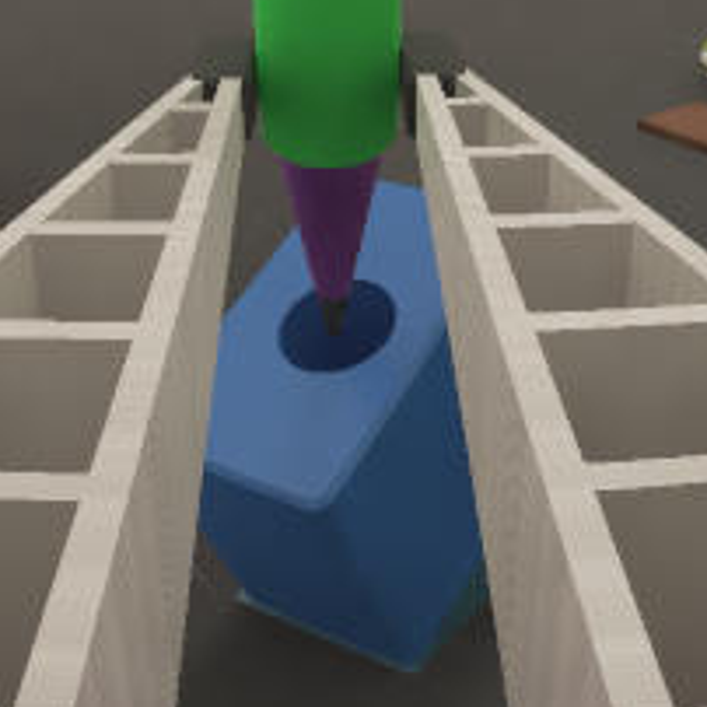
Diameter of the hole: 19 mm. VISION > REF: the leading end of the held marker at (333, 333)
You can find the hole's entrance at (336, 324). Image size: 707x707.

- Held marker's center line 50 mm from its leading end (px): (328, 65)
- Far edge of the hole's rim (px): (319, 286)
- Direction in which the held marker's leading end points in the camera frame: [0.02, 0.82, 0.58]
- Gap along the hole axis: 2 mm
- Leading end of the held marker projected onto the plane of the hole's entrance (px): (336, 339)
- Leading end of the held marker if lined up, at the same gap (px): (333, 318)
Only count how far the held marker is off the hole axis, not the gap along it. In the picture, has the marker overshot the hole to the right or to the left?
It has overshot to the left.
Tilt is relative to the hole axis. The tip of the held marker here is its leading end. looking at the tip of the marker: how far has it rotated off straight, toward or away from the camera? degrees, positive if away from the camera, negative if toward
+5.7°
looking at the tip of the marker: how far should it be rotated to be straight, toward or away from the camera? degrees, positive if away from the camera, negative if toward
-5.7°
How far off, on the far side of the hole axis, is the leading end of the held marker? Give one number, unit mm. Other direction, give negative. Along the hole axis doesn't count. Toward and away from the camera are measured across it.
-3
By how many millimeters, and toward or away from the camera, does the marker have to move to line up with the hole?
3 mm away from the camera.
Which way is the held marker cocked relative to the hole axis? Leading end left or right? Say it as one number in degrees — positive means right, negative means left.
-15.2
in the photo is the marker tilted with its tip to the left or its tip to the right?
left
